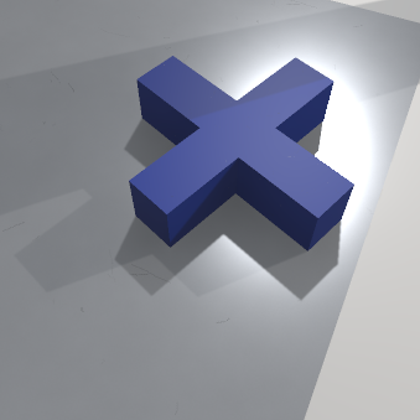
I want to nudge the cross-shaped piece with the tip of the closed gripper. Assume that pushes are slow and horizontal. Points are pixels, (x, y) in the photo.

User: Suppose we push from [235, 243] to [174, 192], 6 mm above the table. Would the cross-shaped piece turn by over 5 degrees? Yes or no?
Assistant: Yes
